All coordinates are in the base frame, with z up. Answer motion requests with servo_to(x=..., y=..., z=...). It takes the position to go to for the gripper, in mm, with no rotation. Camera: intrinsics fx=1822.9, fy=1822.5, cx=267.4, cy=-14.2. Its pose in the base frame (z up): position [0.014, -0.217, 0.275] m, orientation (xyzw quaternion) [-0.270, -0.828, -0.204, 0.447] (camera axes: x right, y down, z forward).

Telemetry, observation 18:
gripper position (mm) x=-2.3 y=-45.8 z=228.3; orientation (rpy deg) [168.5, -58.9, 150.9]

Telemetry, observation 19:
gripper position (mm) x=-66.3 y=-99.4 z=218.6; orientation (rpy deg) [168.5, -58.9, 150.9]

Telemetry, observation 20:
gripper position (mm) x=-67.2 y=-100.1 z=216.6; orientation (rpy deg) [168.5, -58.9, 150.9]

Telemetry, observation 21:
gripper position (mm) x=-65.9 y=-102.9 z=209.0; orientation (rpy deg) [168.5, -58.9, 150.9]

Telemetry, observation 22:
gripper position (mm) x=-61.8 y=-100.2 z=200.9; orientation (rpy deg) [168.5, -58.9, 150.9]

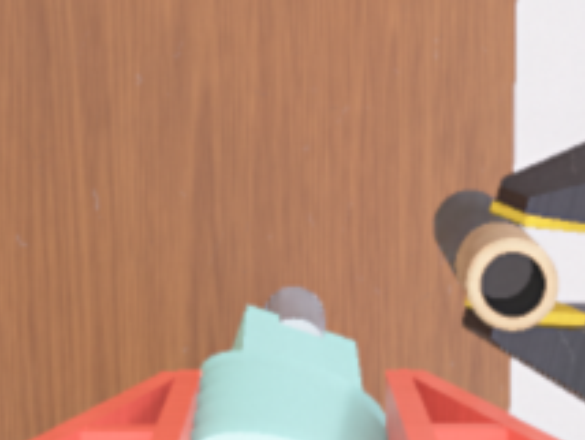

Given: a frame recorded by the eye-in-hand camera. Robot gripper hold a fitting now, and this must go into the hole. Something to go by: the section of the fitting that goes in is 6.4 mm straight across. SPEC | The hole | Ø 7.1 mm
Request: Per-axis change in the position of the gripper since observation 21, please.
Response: x=4.1 y=2.7 z=-8.1

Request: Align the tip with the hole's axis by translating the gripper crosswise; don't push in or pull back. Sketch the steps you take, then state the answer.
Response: Now at x=-61.8 y=-100.2 z=200.9
Move by x=-12.1 y=3.8 z=19.6
x: -61.8 - 12.1 = -73.9
y: -100.2 + 3.8 = -96.4
z: 200.9 + 19.6 = 220.5
Final answer: servo_to(x=-73.9, y=-96.4, z=220.5)
